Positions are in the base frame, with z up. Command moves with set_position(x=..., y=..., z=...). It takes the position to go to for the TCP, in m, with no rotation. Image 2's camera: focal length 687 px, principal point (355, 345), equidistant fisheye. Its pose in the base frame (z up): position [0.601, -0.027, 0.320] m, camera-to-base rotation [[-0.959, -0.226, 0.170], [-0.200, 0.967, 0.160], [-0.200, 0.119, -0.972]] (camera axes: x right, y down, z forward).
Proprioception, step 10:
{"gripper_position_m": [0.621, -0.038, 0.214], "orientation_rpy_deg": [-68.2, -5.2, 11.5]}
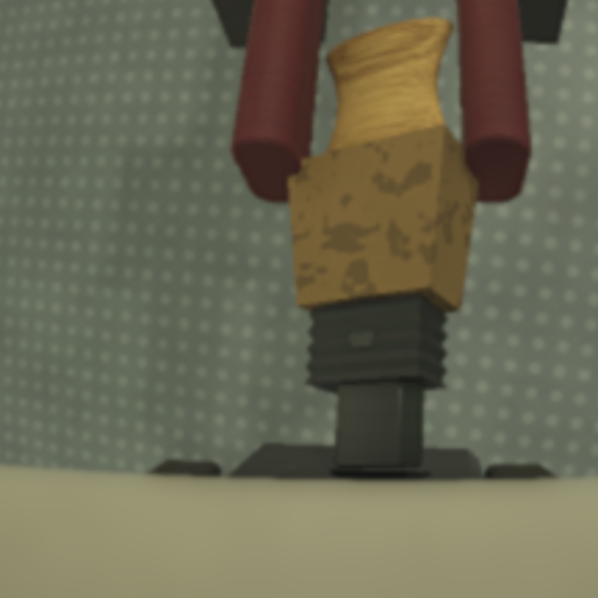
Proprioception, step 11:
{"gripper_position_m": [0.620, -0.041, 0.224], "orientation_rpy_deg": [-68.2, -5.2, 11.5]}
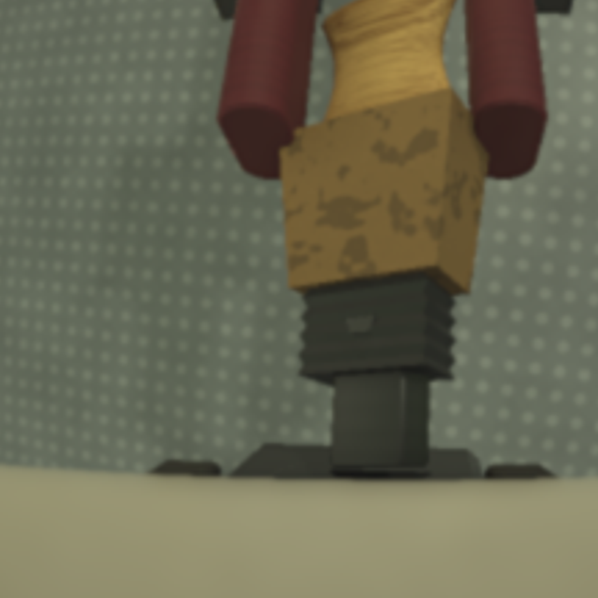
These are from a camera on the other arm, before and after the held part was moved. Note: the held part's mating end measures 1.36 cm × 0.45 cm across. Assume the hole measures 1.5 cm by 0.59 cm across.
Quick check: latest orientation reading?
[-68.2, -5.2, 11.5]
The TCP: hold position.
set_position(x=0.620, y=-0.041, z=0.224)
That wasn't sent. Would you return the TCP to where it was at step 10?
set_position(x=0.621, y=-0.038, z=0.214)
